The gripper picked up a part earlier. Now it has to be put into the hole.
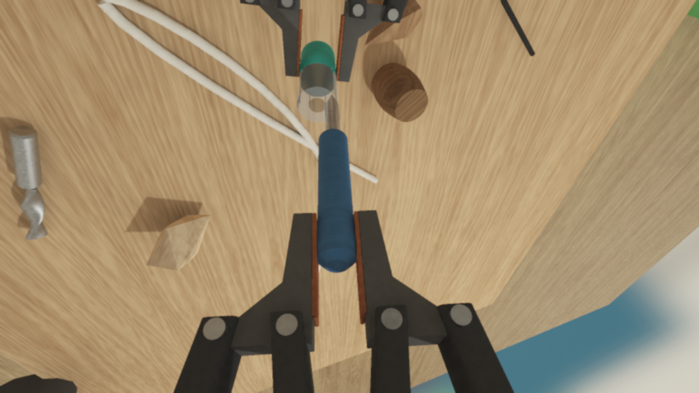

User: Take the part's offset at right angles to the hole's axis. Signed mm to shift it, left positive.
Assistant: 5.9 mm
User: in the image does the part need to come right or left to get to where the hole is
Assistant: left
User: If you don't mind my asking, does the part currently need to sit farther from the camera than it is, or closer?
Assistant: farther
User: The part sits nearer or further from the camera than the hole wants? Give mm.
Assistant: Nearer, 6.2 mm.
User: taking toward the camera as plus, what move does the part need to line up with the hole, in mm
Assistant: -6.2 mm
